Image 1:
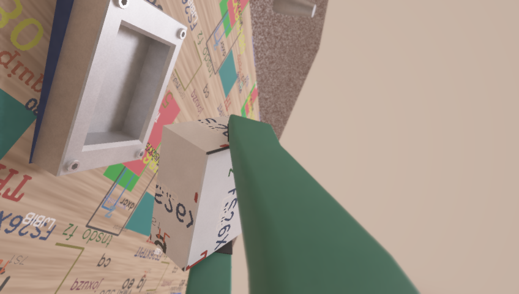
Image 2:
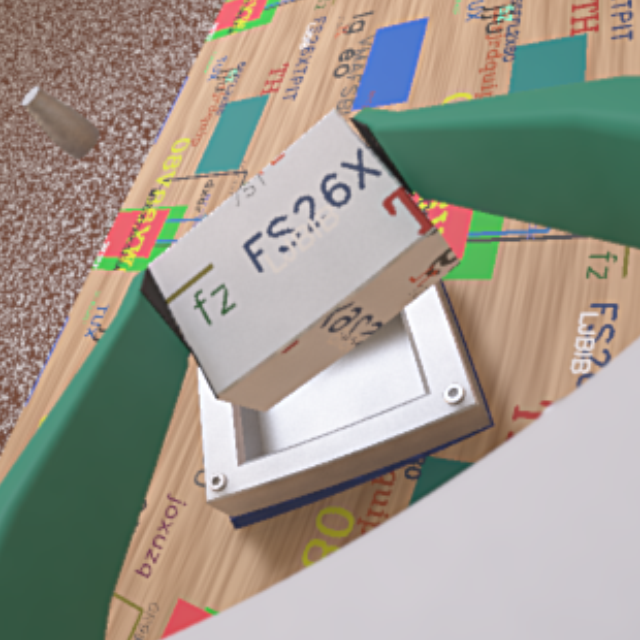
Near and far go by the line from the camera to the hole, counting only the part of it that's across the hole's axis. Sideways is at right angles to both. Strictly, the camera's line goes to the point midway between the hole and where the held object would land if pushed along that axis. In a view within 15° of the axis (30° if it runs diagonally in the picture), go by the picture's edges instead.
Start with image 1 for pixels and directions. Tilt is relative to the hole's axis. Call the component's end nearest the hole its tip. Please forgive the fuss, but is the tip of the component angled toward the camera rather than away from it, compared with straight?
No
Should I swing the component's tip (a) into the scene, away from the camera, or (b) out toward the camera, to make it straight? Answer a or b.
b
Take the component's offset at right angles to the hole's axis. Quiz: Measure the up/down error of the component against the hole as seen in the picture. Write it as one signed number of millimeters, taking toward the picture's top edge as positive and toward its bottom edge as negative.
-23.8 mm
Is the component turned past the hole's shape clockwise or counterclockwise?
counterclockwise
